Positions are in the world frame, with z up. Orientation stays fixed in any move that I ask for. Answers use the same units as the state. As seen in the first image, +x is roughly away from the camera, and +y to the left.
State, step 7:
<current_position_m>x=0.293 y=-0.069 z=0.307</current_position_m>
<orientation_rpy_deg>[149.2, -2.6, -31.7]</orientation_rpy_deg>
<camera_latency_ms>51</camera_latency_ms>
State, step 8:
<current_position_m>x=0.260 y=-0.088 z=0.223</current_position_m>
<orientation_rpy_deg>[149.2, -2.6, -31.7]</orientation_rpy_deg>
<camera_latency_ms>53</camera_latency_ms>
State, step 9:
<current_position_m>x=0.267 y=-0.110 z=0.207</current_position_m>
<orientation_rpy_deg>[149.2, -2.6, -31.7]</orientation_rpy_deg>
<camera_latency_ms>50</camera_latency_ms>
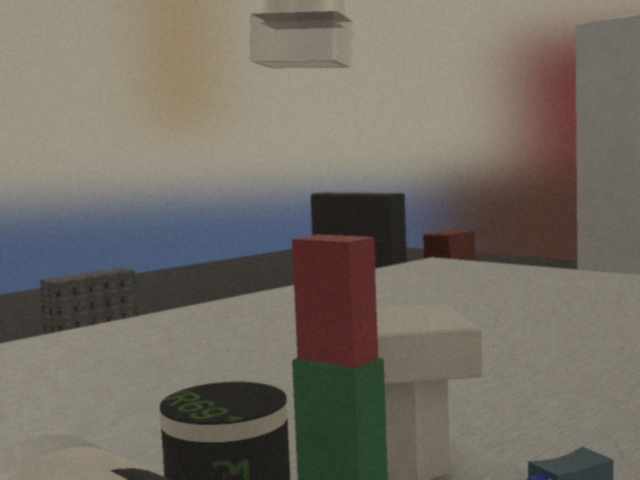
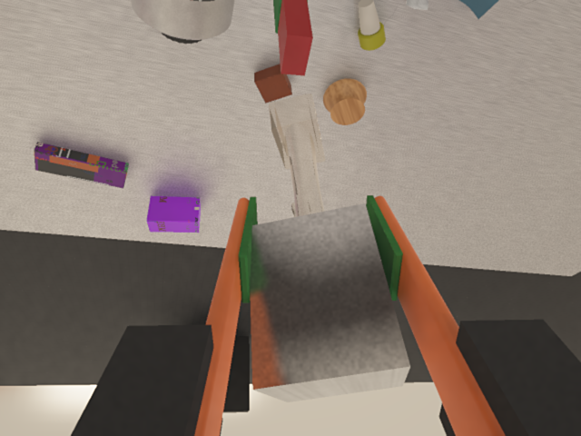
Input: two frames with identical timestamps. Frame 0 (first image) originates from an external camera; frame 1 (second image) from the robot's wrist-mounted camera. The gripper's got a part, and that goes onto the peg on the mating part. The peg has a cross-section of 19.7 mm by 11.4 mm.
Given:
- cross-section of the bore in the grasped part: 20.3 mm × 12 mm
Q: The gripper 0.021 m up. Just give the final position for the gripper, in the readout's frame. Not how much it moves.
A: x=0.267 y=-0.110 z=0.228
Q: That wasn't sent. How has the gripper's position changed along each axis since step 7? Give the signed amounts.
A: x=-0.026 y=-0.041 z=-0.100
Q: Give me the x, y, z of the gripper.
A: x=0.267 y=-0.110 z=0.207
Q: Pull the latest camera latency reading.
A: 50 ms
